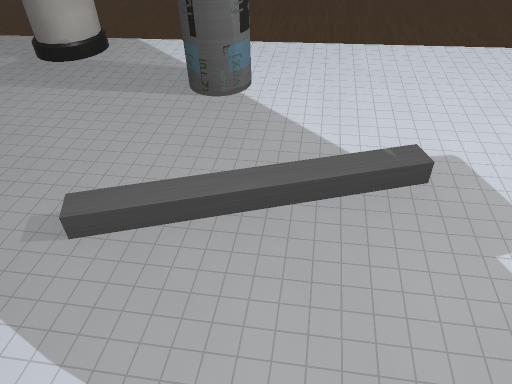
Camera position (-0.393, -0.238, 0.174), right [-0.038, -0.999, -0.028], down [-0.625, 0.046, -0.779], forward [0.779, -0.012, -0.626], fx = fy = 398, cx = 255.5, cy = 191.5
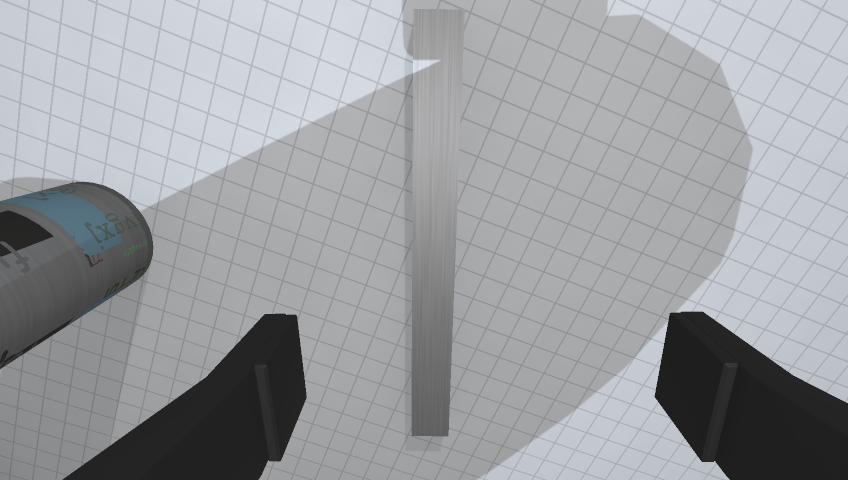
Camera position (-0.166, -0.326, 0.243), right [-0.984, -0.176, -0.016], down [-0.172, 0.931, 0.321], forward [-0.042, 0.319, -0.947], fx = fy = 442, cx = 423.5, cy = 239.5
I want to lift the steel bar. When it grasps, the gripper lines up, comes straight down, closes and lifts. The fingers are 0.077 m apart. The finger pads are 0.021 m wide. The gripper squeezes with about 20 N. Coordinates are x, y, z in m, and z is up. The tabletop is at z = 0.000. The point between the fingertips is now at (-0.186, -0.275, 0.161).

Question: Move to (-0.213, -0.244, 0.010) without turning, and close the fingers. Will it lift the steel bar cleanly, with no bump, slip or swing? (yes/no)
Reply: no

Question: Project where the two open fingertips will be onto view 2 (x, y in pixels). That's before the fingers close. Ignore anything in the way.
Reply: (418, 257) and (555, 256)

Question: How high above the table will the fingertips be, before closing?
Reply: 0.010 m

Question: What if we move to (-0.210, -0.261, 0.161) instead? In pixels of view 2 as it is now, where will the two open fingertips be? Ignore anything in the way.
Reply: (399, 422) and (740, 422)

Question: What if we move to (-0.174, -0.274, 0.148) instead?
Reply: (265, 320) and (584, 318)

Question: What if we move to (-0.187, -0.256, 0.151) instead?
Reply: (308, 399) and (617, 399)
